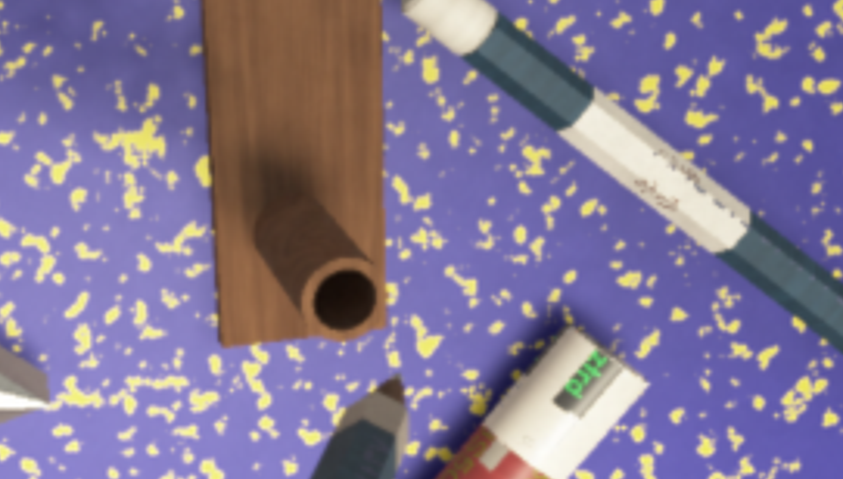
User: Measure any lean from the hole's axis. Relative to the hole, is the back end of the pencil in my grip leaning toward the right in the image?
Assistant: No
